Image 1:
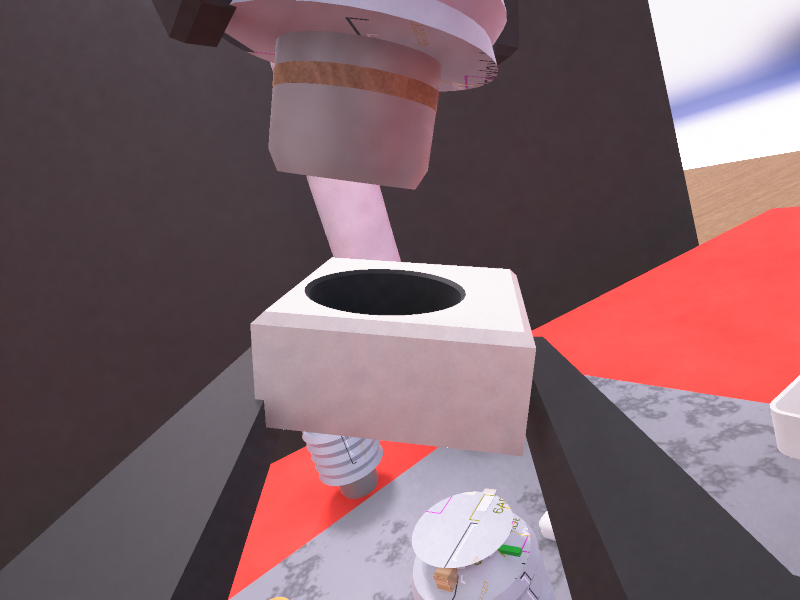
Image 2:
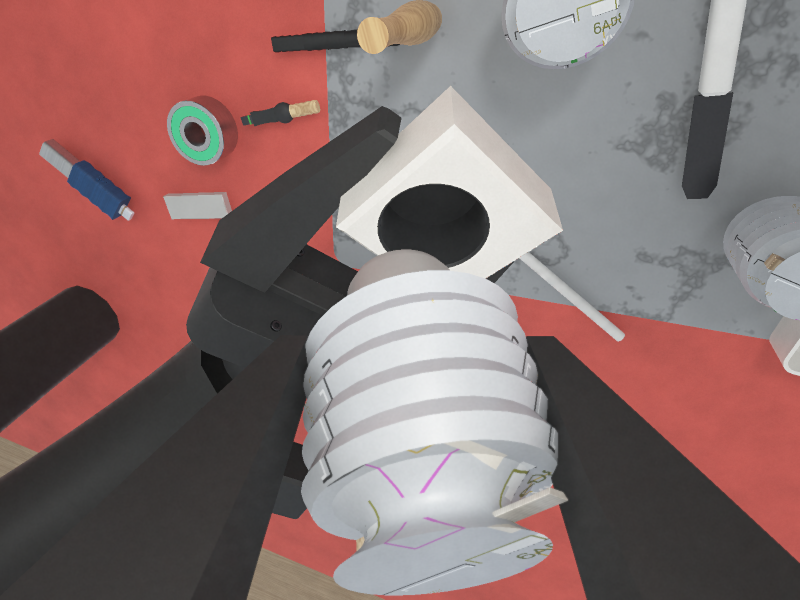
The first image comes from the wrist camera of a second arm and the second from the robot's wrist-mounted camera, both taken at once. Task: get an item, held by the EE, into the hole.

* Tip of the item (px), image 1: [347, 180]
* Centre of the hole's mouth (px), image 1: [385, 288]
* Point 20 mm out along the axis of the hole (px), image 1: [387, 198]
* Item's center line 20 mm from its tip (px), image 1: [359, 72]
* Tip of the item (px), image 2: [400, 284]
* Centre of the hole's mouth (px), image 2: [433, 230]
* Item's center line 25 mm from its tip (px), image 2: [411, 355]
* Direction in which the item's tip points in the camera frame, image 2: [-0.11, -0.74, 0.67]
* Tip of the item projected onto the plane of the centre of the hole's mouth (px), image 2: [402, 230]
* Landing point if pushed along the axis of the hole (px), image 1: [347, 295]
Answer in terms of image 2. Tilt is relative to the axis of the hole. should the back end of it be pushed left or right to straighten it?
left
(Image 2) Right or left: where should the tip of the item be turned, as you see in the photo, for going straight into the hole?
right
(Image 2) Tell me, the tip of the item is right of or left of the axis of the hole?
Left
